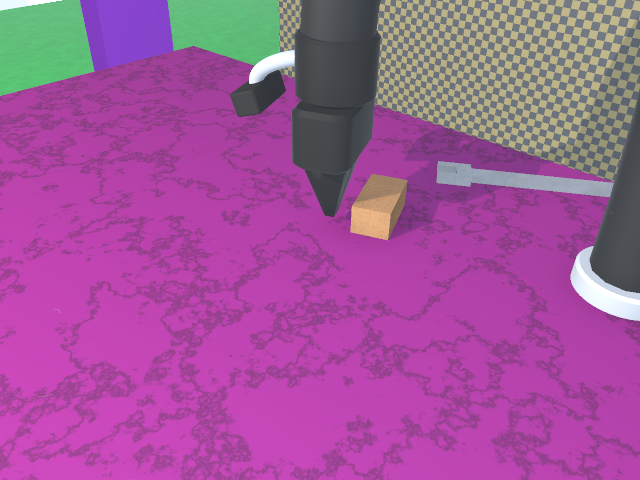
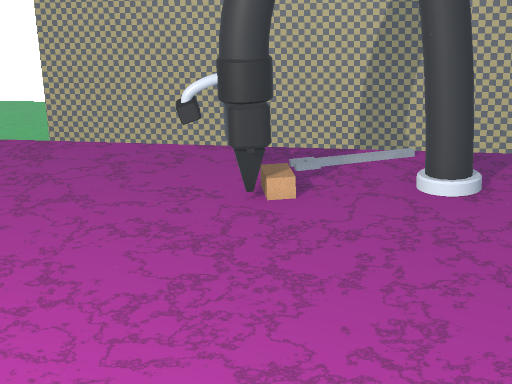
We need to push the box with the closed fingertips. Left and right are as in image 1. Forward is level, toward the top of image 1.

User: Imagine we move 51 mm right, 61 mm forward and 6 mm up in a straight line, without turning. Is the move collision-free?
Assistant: No.
